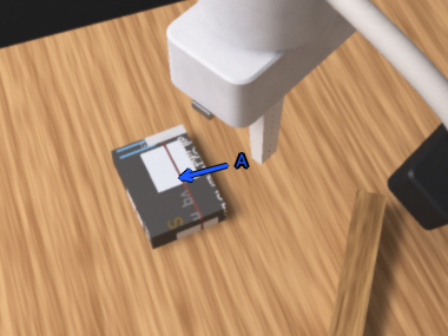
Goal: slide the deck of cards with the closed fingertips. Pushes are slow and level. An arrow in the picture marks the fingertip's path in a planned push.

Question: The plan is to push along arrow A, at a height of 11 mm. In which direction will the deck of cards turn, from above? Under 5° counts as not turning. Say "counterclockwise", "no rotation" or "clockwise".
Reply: no rotation
